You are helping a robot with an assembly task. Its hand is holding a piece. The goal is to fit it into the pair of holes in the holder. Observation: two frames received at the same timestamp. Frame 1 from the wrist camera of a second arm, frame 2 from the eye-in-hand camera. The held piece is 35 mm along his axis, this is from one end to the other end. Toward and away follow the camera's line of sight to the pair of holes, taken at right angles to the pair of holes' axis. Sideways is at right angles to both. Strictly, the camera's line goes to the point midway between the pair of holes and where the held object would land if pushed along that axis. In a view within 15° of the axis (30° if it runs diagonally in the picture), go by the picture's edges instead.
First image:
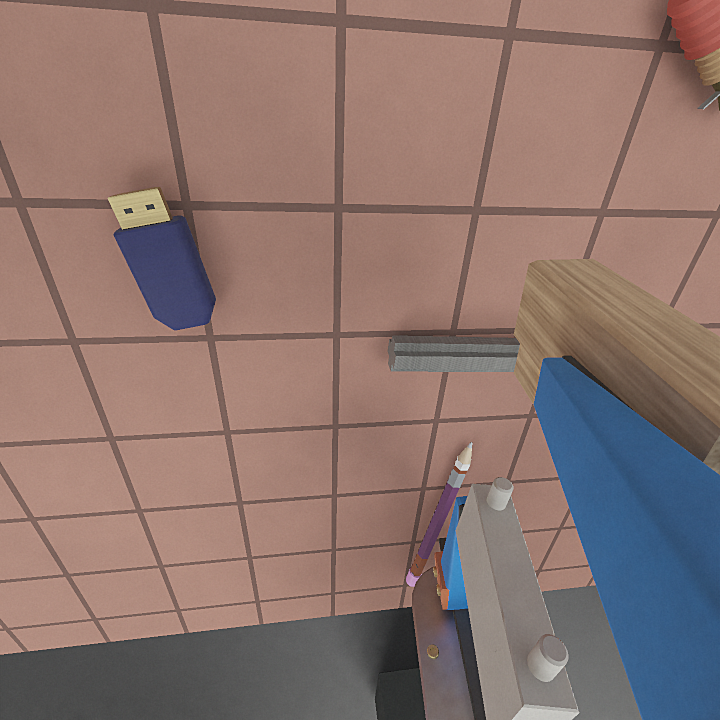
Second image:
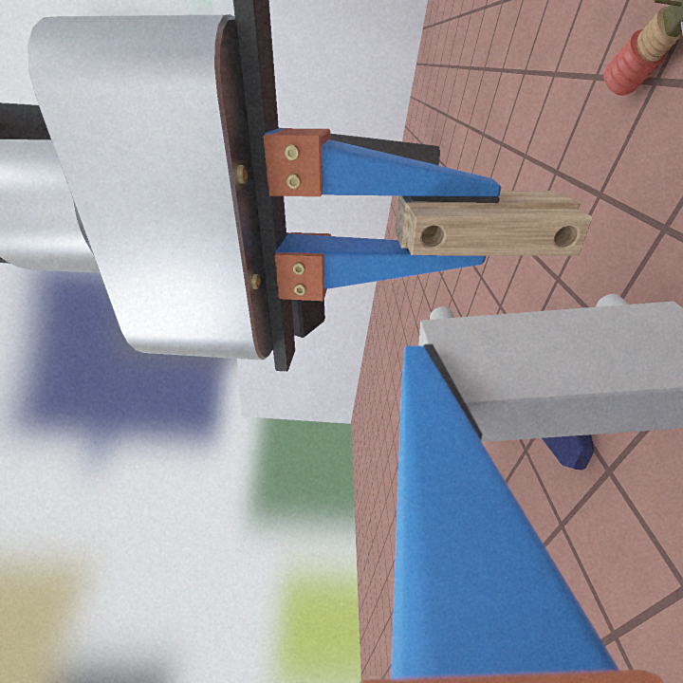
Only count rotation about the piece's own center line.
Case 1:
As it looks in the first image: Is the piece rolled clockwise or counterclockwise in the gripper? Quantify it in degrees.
clockwise, 4.4 deg
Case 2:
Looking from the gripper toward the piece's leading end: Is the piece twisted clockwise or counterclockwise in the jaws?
counterclockwise
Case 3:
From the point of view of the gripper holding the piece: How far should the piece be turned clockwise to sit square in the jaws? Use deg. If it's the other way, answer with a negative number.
4.4
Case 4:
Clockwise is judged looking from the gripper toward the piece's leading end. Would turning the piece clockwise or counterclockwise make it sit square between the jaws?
clockwise
